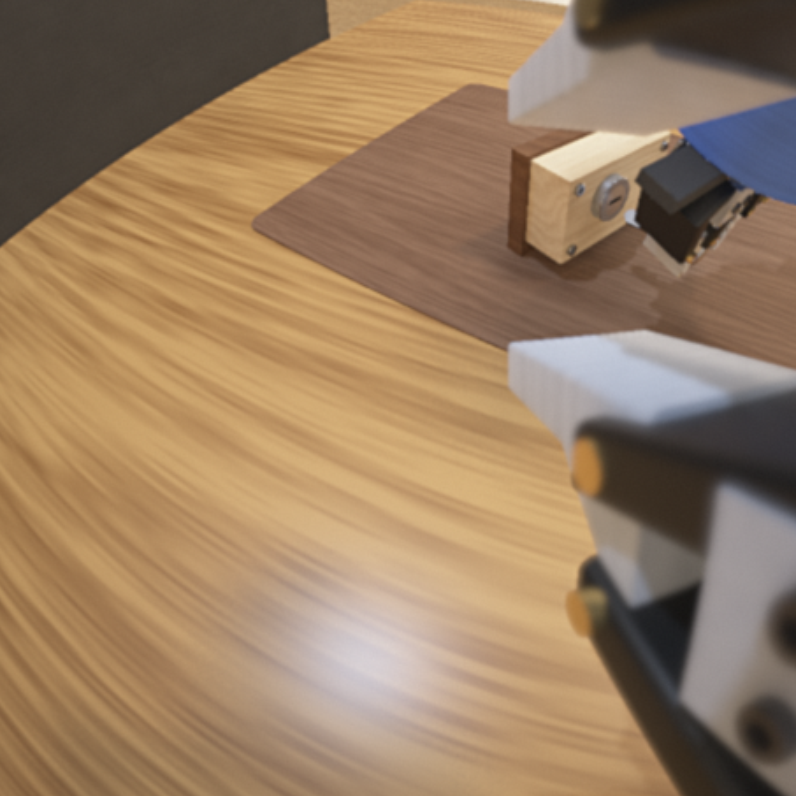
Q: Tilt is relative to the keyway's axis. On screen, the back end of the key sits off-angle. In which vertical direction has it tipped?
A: Up
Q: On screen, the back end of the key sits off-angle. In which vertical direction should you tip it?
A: Down
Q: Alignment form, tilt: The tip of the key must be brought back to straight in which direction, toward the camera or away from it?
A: The tip must be brought back 5° toward the camera.
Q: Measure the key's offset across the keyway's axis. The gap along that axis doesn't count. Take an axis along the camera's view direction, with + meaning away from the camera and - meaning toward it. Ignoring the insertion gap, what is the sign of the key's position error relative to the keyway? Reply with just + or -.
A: +
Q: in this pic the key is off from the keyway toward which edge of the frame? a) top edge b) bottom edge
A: b
